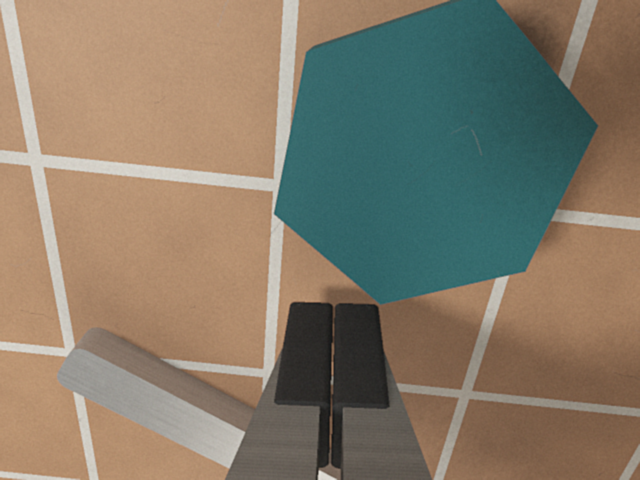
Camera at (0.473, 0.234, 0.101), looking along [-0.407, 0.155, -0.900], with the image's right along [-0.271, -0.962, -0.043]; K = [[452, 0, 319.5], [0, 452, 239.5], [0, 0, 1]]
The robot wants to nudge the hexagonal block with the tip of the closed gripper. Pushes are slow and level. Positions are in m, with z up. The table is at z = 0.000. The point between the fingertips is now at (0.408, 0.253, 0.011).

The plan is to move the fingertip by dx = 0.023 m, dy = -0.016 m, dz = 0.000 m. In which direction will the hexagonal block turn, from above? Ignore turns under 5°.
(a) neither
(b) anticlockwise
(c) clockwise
a

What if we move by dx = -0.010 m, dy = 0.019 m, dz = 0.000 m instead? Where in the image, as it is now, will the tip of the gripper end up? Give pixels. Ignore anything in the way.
(270, 375)
